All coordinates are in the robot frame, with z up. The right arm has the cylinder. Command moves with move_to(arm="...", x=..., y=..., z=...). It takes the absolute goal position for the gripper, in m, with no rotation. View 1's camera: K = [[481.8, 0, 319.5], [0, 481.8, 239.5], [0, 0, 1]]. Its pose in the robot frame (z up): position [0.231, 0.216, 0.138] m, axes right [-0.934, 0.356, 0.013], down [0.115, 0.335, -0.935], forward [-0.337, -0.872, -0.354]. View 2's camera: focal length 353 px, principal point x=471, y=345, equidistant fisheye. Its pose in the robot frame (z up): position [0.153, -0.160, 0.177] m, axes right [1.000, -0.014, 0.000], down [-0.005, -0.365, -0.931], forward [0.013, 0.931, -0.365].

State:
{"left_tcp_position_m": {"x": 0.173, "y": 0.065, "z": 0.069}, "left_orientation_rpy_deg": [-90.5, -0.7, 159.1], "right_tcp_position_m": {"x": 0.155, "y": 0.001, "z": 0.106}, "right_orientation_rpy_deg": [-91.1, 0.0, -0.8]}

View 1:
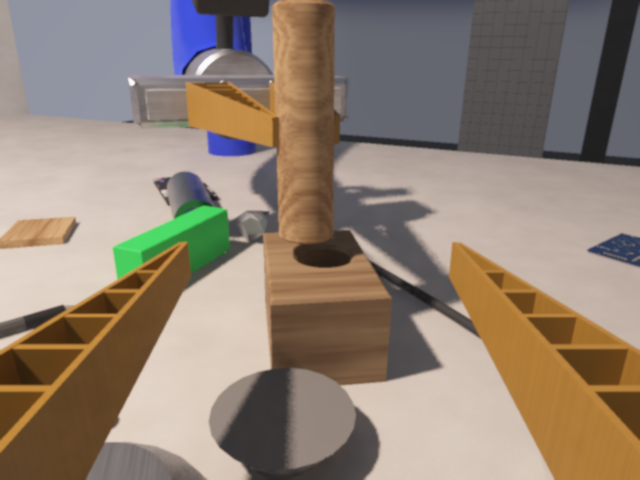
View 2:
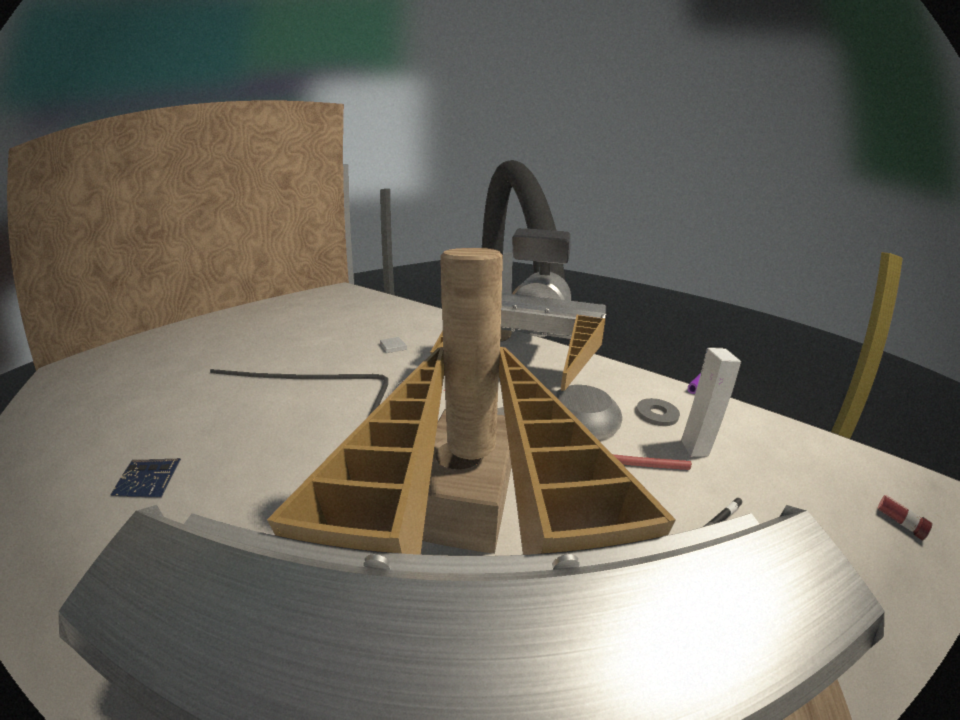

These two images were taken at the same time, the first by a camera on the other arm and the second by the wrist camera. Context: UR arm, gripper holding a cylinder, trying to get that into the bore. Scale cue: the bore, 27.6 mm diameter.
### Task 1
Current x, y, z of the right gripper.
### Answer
{"x": 0.155, "y": 0.001, "z": 0.106}
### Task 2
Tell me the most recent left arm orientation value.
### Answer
[-90.5, -0.7, 159.1]
